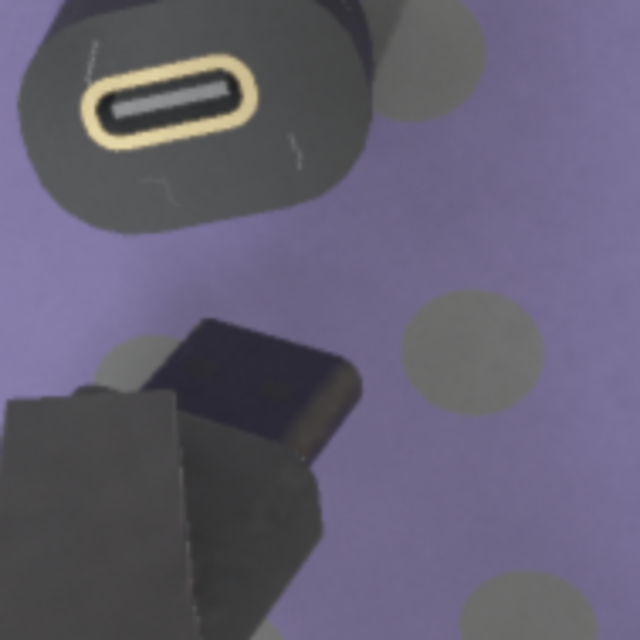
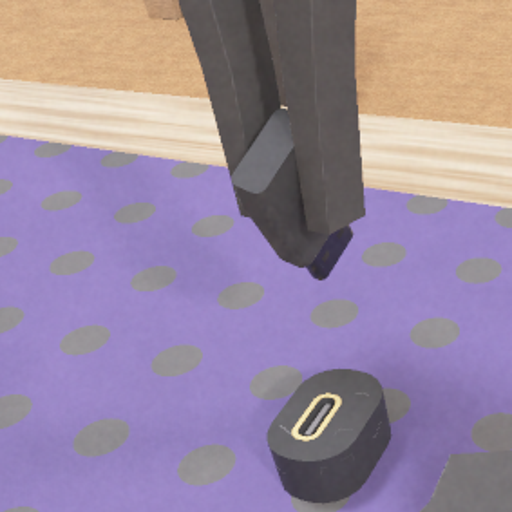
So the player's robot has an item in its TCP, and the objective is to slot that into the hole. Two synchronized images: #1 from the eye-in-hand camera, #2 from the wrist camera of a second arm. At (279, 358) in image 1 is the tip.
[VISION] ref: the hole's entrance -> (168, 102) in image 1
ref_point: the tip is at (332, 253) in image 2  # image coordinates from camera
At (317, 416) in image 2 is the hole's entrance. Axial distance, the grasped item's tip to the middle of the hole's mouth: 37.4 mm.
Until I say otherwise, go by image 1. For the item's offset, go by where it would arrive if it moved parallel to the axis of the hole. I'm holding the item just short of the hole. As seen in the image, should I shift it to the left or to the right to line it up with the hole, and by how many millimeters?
To the left, 12 mm
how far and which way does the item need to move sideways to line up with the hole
12 mm left
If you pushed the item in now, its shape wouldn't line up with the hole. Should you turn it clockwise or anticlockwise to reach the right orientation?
Turn it anticlockwise.
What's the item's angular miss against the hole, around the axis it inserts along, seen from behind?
12 degrees clockwise
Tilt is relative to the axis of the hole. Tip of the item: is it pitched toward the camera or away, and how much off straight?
Toward, 18°
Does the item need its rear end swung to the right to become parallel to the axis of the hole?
Yes
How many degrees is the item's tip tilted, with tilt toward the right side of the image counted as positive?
22°
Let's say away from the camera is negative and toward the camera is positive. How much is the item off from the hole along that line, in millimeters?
-1 mm
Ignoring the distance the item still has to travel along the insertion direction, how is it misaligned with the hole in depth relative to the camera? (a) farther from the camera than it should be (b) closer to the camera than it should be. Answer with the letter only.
a
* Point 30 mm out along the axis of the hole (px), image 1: (120, 252)
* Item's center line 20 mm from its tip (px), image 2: (299, 199)
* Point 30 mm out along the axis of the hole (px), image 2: (286, 308)
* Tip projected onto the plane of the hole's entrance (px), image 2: (363, 391)
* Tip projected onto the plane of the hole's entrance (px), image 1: (305, 147)
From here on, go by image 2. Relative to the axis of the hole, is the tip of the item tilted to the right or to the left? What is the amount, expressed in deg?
11 deg right
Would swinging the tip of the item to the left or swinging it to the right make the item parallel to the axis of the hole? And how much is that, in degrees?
11 deg left
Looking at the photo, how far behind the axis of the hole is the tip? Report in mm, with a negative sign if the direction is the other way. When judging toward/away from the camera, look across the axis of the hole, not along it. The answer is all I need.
5
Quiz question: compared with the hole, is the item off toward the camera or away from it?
Away from it
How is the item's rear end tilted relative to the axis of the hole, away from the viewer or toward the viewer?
Toward
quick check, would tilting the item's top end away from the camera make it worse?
no
